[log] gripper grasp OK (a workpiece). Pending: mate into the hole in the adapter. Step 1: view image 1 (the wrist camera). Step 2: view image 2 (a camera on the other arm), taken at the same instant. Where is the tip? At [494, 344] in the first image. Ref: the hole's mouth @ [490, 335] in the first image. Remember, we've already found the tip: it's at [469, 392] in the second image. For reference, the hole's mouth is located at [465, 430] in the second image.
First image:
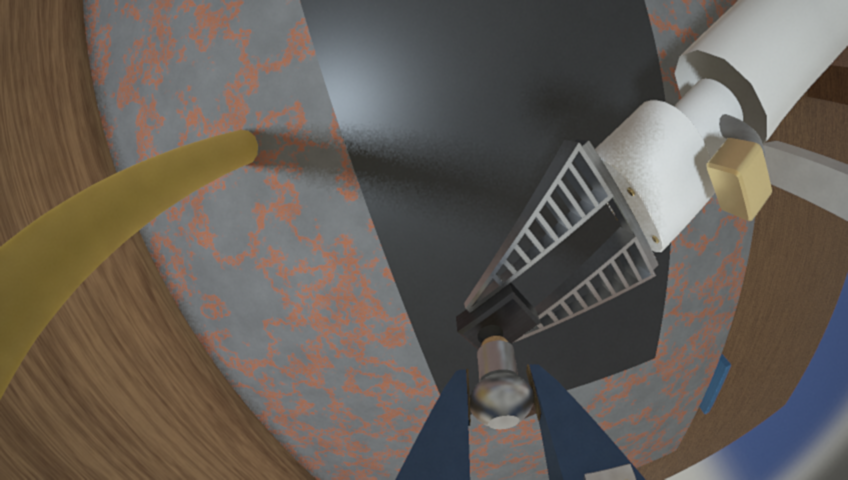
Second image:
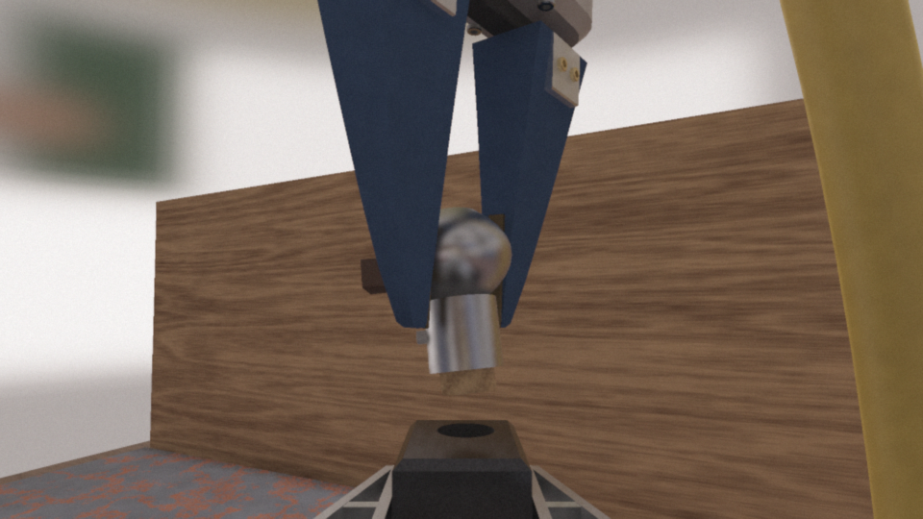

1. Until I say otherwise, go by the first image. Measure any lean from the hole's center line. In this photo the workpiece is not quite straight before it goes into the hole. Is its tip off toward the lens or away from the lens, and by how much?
Toward the lens, 9°

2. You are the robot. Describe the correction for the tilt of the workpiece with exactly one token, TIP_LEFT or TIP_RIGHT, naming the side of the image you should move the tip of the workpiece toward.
TIP_LEFT

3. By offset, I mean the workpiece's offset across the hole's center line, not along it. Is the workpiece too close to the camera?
Yes.

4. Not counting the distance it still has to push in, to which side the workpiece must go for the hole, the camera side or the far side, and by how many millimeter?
To the far side, 1.5 mm.
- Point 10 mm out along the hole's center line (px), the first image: [493, 347]
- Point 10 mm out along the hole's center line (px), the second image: [465, 388]
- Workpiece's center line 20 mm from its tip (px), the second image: [460, 311]
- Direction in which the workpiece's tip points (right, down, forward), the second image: [0.10, 0.97, -0.21]
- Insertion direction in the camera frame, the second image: [0.00, 1.00, -0.07]
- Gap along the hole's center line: 9.4 mm
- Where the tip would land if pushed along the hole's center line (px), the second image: [469, 431]
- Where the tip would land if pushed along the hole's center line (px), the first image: [491, 332]

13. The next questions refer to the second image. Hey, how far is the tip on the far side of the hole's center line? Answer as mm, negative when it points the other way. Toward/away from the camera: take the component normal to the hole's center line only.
-1.6

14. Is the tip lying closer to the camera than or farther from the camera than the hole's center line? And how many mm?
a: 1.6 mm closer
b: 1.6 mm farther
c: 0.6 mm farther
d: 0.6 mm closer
a
